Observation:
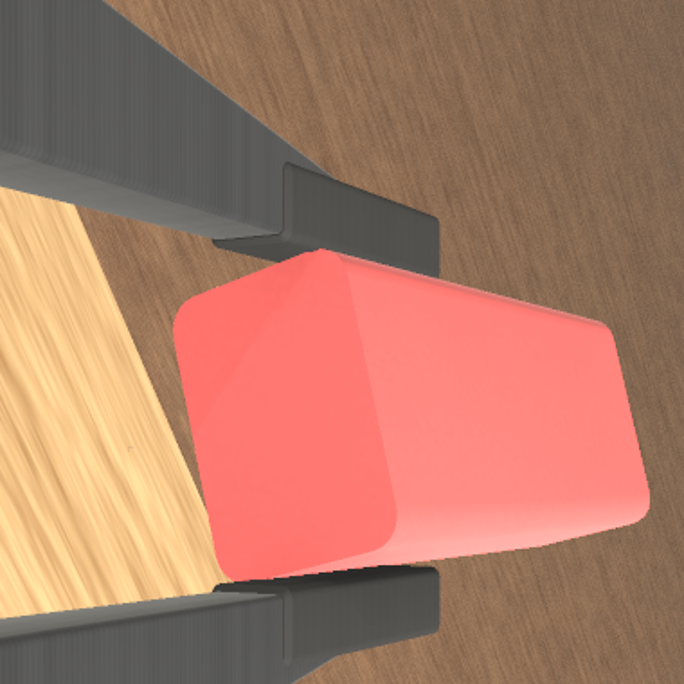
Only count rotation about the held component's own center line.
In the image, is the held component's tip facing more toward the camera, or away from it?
away

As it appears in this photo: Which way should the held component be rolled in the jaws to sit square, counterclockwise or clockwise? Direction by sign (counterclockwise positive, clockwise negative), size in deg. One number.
-14
